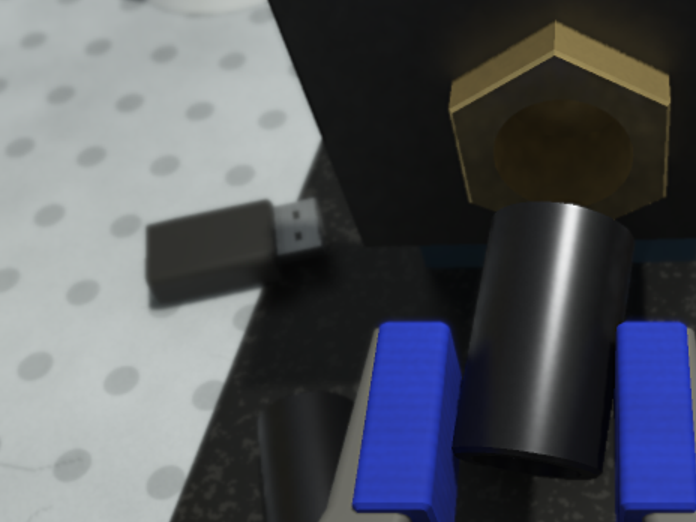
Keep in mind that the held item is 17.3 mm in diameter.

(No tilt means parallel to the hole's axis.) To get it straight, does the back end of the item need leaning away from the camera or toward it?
Toward the camera
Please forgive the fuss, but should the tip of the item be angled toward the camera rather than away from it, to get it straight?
No
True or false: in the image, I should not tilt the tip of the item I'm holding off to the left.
False
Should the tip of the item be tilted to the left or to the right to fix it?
The tip should be tilted to the left.
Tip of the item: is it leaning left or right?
Right.
